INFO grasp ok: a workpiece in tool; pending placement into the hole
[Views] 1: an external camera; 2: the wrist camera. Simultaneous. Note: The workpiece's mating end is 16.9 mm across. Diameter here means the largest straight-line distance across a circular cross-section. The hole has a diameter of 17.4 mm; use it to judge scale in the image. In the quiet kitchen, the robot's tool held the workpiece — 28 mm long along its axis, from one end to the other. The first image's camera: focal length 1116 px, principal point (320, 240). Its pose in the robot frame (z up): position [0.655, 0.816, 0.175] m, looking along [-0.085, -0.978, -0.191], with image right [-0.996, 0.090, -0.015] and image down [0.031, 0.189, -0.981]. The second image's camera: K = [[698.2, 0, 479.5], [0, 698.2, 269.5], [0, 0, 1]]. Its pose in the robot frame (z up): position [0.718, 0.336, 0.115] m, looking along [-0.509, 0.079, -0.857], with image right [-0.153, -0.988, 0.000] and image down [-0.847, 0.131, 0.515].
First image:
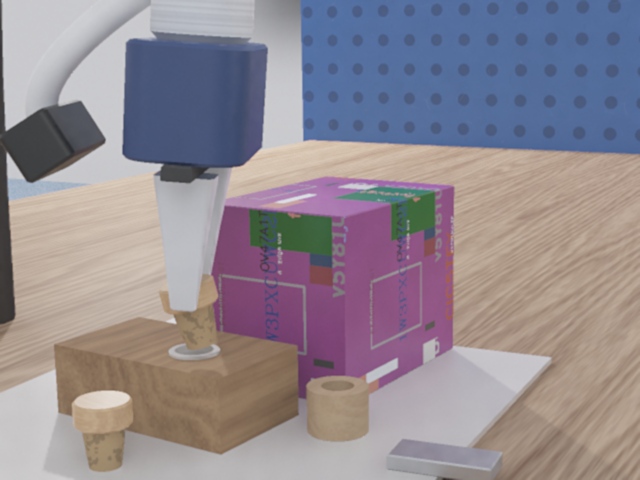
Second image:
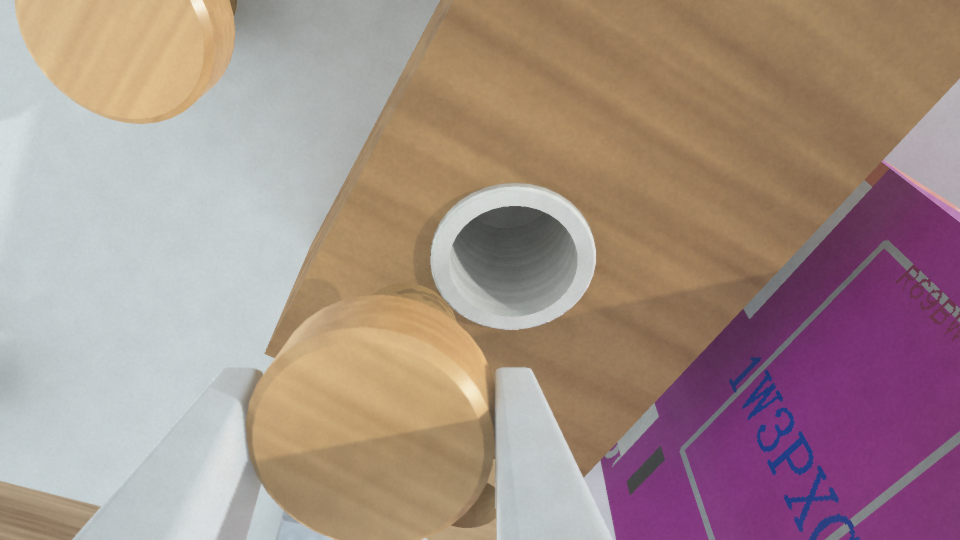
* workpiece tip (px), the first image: (202, 343)
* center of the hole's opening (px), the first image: (194, 349)
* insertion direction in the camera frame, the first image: [0.01, 0.98, 0.19]
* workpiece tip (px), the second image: (407, 330)
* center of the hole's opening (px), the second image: (513, 263)
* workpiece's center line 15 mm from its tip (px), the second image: (389, 384)
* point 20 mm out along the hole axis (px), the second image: (520, 356)
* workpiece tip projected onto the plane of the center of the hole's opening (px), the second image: (411, 302)
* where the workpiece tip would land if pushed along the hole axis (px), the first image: (203, 358)
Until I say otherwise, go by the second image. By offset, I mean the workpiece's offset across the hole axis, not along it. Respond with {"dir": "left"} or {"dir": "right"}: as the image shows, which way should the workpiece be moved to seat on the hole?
{"dir": "right"}
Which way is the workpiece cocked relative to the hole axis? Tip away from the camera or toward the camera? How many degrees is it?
away, 12.7°
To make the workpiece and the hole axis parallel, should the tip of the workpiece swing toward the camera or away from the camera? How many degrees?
toward, 12.7°
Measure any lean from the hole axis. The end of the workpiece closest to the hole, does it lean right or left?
It leans right.
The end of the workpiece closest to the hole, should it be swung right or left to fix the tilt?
It should be swung left.
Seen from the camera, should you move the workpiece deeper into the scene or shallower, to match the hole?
Shallower
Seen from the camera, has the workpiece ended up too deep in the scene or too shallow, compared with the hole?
Too deep
